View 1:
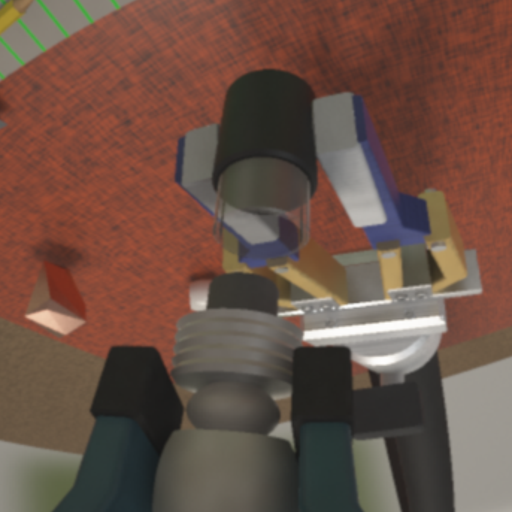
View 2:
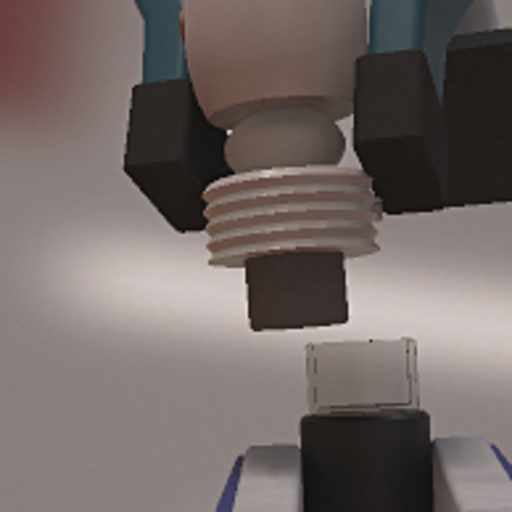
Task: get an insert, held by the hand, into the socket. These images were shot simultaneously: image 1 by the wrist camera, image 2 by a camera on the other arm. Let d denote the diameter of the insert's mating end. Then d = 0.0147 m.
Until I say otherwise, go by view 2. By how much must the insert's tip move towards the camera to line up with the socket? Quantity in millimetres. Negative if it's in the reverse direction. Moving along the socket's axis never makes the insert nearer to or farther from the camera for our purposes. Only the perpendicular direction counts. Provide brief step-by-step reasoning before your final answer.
View 2: tip at [299, 326], socket at [360, 341]
View 1: tip at [244, 287], socket at [261, 236]
Let g be the gap along the axis, d the offset away from view 2's camera, and s the offset to the right in view 2
s ≈ -9.2 mm
In view 2 it looks 2.6 mm out along the axis: 1.0 g - 0.01 d = 2.6
In view 1 it looks 10.7 mm out along the axis: 0.85 g - 0.48 d - 0.21 s = 10.7
Solving: g = 2.5 mm, d = -13.9 mm
Final answer: -13.9

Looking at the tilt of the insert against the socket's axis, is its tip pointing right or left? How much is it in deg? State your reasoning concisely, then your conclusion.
Tip at [299, 326]
30 mm back along its center line: [283, 124]
If it were straight, that would be at [289, 123]
The difference has a component of 6.2 px left
At about 6.75 px/mm, that's 6.2 / 6.75 = 0.9 mm
Its tail end leans asin(0.9 / 30) = 2° that way, so its tip points right
Final answer: 2° right
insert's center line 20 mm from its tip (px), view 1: [235, 380]
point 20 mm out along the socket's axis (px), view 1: [255, 342]
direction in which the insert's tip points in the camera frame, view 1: [0.03, -0.91, 0.42]
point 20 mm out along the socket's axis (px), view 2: [354, 215]
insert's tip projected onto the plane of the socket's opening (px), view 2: [300, 343]
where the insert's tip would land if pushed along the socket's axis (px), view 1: [244, 277]

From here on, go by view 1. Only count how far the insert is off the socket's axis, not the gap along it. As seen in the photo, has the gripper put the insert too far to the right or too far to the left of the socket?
It has put it too far to the left.
